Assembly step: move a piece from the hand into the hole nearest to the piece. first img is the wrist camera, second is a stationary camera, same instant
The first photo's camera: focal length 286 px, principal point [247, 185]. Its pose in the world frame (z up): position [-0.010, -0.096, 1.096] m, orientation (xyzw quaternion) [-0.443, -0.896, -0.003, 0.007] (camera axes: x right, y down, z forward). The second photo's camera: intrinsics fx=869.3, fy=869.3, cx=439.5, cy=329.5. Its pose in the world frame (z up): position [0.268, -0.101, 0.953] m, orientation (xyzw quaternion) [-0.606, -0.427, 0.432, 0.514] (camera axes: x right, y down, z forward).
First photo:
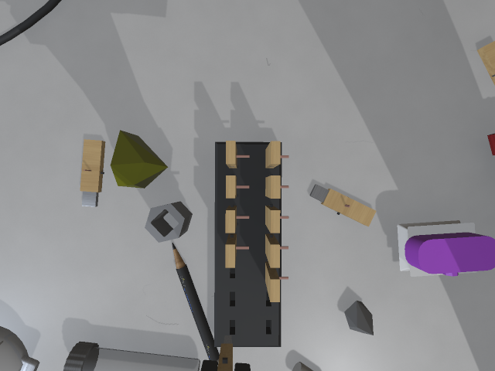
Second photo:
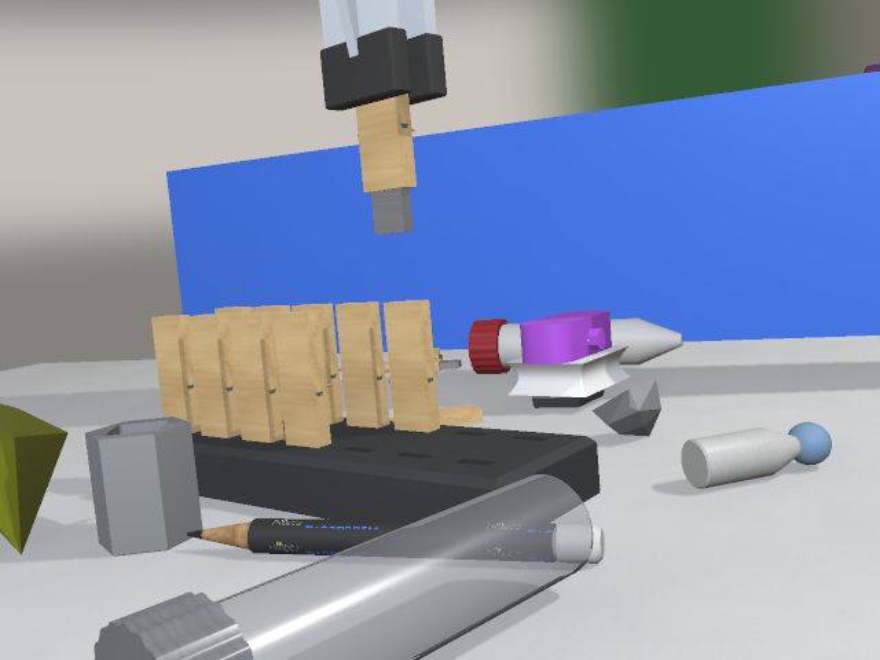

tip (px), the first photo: [228, 344]
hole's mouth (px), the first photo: [232, 299]
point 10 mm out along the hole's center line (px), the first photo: [231, 305]
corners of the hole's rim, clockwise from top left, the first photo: [229, 291], [235, 291], [235, 306], [229, 306]
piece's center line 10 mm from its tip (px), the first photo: [227, 356]
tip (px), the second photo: [394, 233]
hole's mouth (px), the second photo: [414, 455]
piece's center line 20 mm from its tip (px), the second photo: [386, 151]
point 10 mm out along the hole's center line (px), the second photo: [410, 416]
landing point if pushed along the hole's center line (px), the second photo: [414, 455]
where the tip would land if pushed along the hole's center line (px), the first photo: [232, 299]
